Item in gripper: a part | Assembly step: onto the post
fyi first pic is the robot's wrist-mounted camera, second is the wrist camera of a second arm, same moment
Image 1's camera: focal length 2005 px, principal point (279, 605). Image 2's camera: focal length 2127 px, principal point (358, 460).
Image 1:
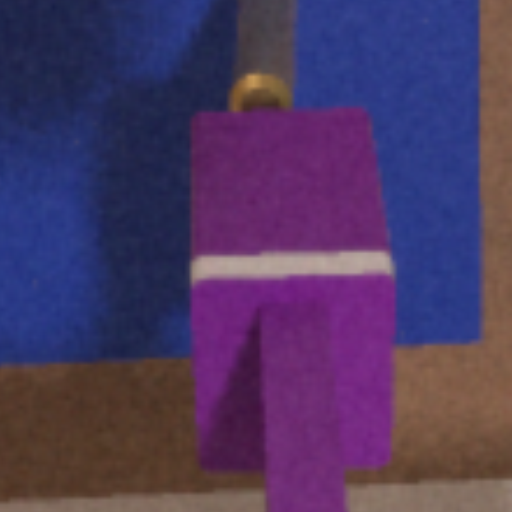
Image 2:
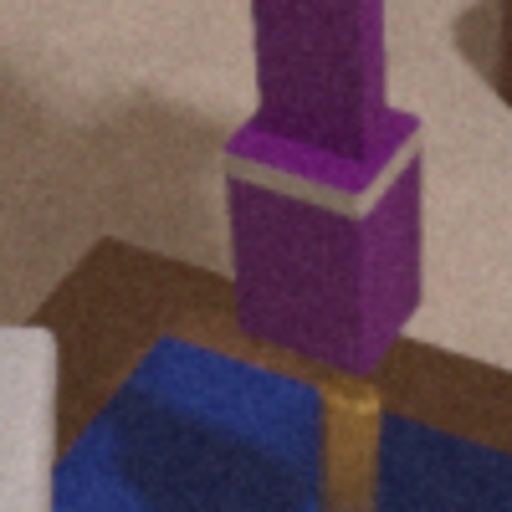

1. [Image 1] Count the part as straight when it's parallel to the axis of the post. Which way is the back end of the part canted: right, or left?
It's canted right.

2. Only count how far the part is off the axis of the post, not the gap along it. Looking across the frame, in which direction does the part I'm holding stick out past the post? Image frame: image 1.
To the right.

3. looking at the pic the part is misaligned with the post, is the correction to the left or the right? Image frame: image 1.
to the left

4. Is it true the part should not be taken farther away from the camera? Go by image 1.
Yes

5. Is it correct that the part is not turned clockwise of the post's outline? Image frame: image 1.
No

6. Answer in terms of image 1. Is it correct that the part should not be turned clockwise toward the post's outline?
Yes

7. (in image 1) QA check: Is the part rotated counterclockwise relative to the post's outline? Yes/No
No
